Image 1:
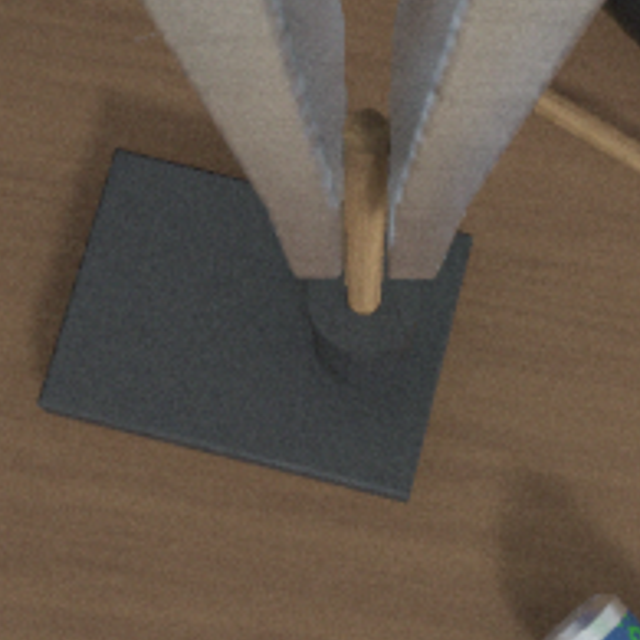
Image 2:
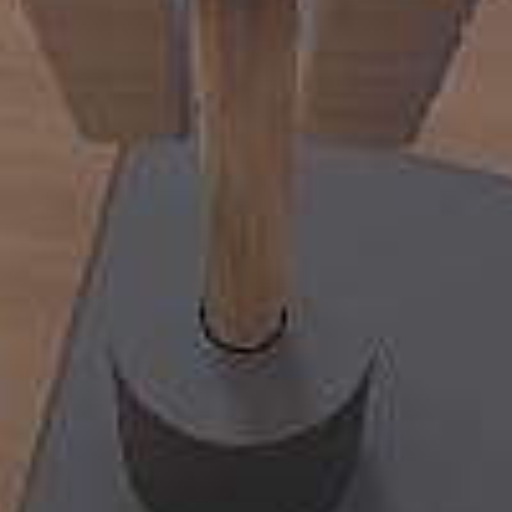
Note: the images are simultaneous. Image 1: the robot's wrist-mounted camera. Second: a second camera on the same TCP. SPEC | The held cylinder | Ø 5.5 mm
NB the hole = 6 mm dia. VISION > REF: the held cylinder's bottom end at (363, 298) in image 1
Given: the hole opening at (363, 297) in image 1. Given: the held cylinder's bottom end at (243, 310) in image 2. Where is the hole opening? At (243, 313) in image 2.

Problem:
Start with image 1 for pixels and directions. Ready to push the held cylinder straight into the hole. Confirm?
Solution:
Yes. It's lined up and straight, so slide it straight in.
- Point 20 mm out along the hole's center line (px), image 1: (364, 263)
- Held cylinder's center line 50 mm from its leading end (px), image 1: (365, 200)
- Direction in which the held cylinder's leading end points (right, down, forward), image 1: [-0.02, 0.19, 0.98]
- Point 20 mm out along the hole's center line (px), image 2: (244, 215)
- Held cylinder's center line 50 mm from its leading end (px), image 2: (248, 18)
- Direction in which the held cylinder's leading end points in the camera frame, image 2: [-0.02, 0.29, 0.96]
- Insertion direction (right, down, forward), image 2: [-0.02, 0.29, 0.96]
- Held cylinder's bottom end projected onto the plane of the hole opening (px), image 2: (243, 311)
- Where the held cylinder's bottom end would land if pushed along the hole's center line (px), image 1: (363, 298)
